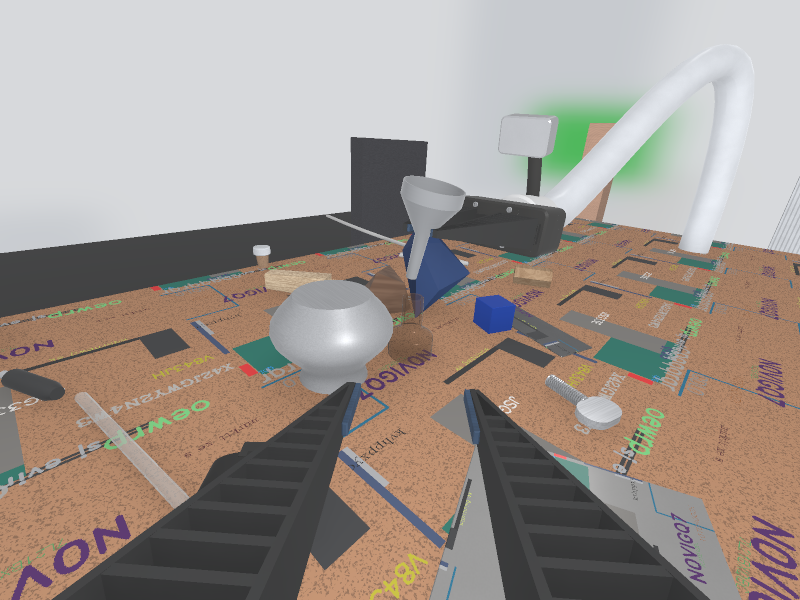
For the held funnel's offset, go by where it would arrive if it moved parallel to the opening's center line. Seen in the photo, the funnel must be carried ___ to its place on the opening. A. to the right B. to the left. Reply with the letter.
A

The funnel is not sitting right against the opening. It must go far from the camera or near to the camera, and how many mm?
Near to the camera, by 4.8 mm.

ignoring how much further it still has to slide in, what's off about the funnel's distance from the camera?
it's too far

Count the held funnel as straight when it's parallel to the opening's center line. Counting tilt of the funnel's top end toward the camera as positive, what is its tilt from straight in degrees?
6°

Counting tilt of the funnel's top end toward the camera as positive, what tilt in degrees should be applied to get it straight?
-6°

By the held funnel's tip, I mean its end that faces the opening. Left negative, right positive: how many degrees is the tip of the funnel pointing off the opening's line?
-10°

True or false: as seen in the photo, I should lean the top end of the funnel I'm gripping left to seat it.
True

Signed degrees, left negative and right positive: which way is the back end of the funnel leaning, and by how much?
+10°
